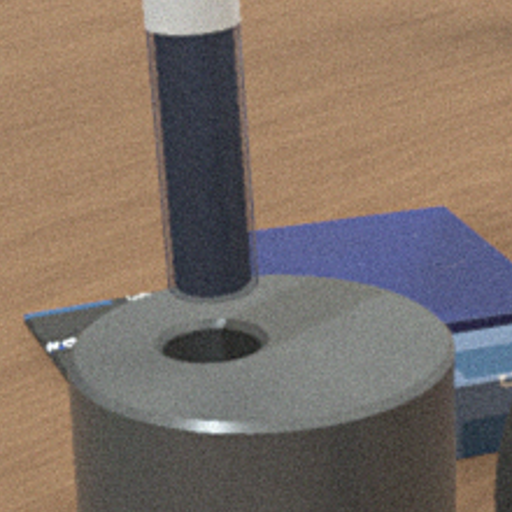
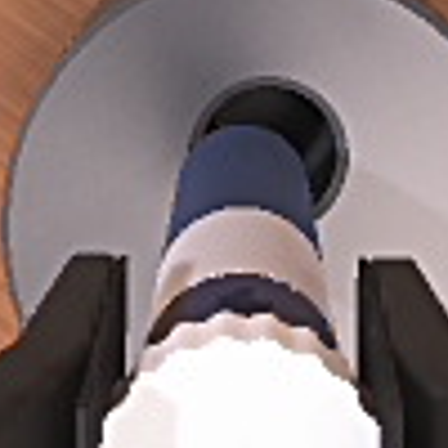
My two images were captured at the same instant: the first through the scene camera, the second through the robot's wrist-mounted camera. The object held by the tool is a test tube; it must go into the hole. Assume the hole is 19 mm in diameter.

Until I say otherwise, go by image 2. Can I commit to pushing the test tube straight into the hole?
Not yet. Shift the test tube 3.5 mm to the right and 1.6 mm toward the top of the picture. Then slide it straight in.
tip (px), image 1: (213, 288)
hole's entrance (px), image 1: (211, 340)
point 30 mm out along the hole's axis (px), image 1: (205, 191)
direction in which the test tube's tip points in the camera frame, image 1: [0.05, 0.96, 0.28]
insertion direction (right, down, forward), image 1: [0.02, 0.96, 0.29]
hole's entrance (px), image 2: (268, 156)
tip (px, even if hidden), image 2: (242, 189)
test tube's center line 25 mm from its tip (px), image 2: (242, 233)
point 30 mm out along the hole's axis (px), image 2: (271, 211)
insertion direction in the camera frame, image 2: [-0.01, 0.00, 1.00]
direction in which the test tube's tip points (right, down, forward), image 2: [-0.01, 0.03, 1.00]
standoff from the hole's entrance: 12.0 mm
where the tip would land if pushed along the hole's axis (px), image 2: (243, 168)
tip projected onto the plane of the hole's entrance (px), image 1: (216, 347)

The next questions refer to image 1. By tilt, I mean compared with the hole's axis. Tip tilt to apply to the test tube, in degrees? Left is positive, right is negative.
+2°
